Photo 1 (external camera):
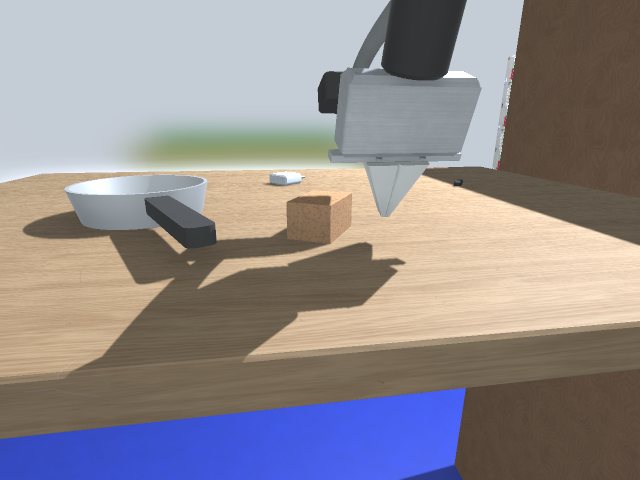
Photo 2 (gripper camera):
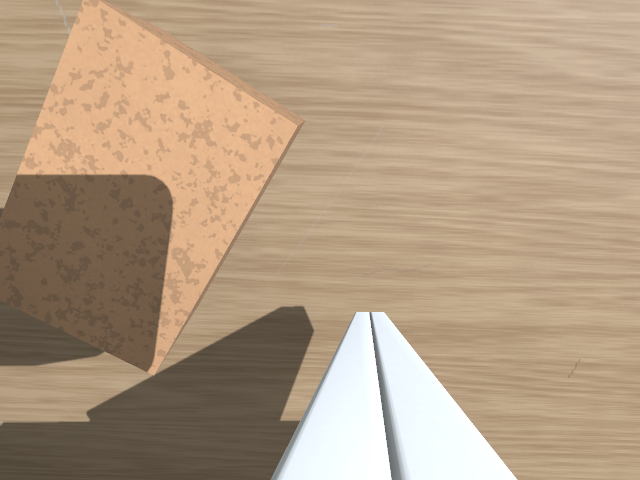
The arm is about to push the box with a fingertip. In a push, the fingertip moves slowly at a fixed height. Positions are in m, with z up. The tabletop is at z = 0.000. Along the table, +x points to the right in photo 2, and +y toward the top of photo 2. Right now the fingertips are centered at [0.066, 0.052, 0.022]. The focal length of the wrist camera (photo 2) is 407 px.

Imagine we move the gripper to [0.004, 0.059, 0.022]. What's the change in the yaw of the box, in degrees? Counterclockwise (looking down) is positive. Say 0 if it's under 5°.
-35

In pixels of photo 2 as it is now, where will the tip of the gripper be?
[97, 296]

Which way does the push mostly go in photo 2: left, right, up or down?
left

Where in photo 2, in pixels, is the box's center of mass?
[158, 194]

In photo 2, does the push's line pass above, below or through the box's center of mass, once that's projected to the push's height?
Below it

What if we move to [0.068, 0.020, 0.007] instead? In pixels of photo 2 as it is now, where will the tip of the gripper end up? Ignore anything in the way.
[363, 394]
